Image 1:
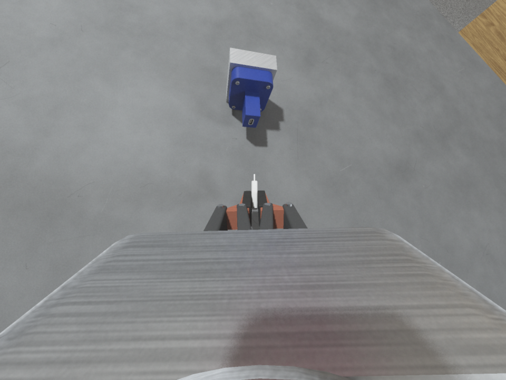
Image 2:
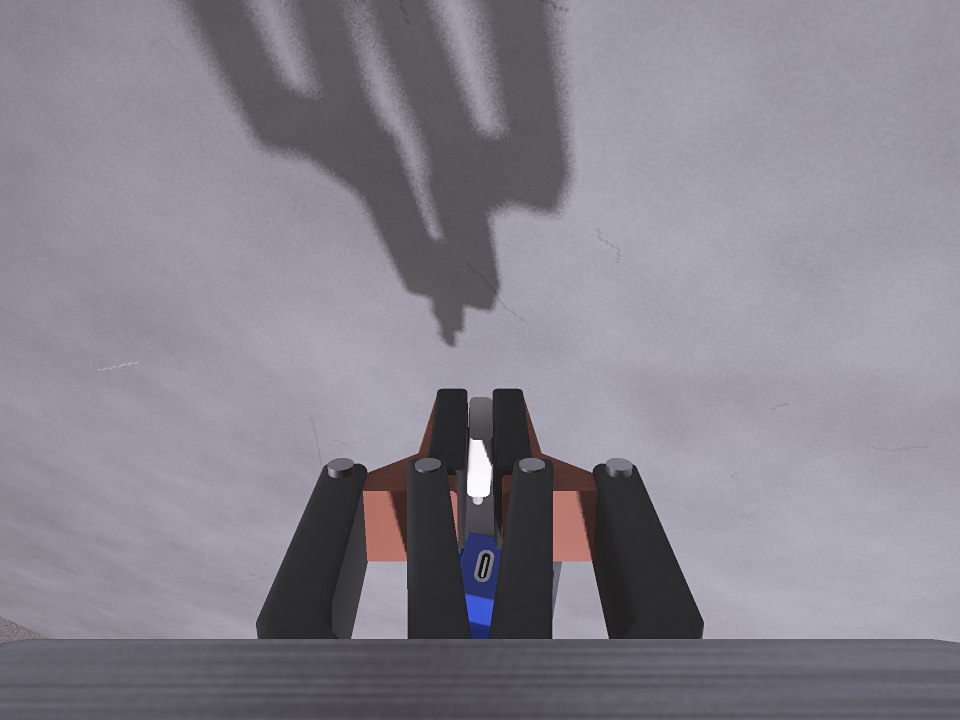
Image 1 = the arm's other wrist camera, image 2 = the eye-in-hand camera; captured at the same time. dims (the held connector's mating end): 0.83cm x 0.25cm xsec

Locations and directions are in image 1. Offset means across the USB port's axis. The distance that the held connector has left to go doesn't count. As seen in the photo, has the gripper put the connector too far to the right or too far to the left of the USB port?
It has put it too far to the right.

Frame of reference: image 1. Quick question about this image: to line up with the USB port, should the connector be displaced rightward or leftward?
It should be displaced leftward.

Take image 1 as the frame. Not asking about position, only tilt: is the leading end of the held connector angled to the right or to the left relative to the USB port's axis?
right

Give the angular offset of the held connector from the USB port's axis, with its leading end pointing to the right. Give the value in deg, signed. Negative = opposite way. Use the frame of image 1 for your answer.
2

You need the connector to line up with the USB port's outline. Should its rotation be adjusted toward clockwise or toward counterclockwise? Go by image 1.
It should be adjusted toward clockwise.

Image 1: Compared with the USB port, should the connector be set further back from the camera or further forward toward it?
Further back

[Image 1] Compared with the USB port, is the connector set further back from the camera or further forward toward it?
Further forward
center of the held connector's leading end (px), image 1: [254, 175]
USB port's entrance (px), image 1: [251, 121]
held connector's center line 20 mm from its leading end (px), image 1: [254, 196]
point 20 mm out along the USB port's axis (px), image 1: [251, 139]
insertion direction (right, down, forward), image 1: [-0.03, -0.97, 0.23]
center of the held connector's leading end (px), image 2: [477, 489]
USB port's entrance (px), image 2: [484, 565]
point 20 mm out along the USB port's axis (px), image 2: [484, 537]
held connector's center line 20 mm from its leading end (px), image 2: [479, 445]
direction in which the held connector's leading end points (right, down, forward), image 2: [-0.03, 0.62, 0.78]
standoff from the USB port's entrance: 60.0 mm
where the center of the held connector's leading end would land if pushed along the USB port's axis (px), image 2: [479, 586]
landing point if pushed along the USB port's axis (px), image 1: [252, 117]
